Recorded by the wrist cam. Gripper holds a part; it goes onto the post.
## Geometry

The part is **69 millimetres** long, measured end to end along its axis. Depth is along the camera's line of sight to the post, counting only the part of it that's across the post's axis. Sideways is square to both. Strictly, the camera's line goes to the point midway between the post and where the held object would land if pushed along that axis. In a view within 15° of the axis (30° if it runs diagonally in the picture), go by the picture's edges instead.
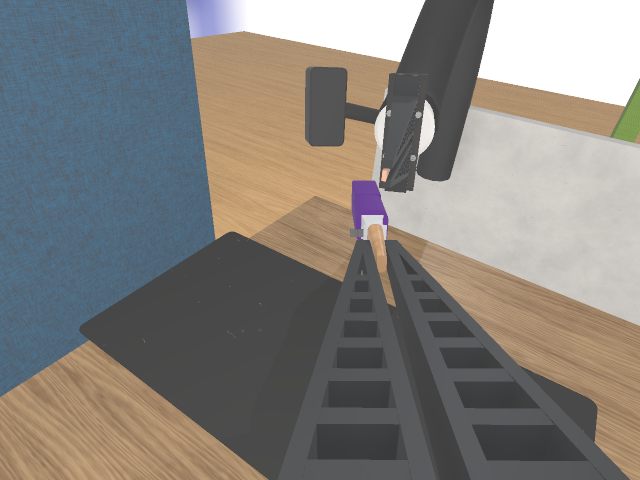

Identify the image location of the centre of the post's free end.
[384, 175]
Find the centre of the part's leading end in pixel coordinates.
[363, 195]
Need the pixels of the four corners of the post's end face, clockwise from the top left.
[382, 170], [386, 170], [385, 181], [381, 181]
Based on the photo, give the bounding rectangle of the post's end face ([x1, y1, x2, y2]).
[381, 170, 386, 181]
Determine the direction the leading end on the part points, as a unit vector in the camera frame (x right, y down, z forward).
[0.01, -0.44, 0.90]
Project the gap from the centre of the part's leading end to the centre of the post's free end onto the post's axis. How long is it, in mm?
26.1 mm
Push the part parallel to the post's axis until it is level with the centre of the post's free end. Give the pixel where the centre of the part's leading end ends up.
[370, 180]
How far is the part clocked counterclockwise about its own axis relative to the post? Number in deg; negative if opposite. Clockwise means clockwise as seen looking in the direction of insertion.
2
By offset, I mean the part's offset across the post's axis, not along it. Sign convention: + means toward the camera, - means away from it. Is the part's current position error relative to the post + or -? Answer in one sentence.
The error is -.
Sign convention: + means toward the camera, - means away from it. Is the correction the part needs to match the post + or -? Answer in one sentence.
The correction is +.
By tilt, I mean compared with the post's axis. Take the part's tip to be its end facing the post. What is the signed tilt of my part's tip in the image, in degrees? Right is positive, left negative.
-13°
